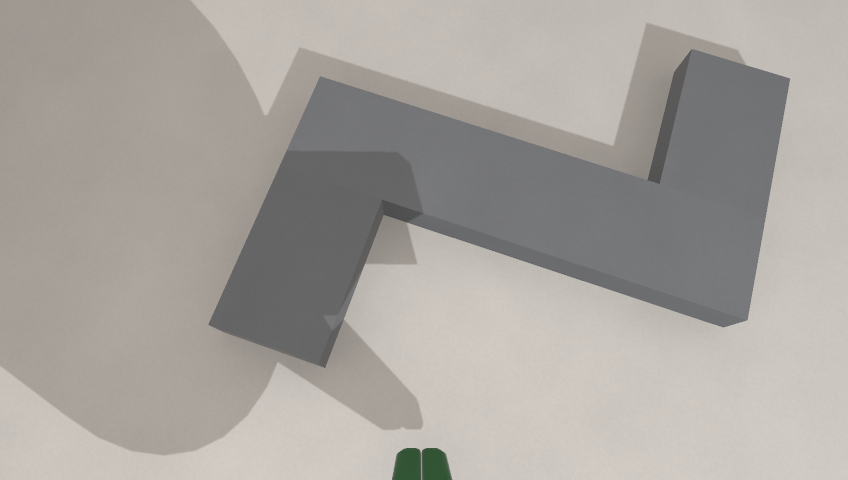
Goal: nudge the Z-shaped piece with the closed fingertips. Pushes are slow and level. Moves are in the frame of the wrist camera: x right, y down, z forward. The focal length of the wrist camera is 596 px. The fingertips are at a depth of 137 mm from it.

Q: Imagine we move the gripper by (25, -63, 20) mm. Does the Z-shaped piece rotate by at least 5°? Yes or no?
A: No

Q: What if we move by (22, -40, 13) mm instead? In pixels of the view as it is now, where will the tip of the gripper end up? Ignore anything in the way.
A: (507, 279)

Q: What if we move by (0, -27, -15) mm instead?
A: (420, 348)
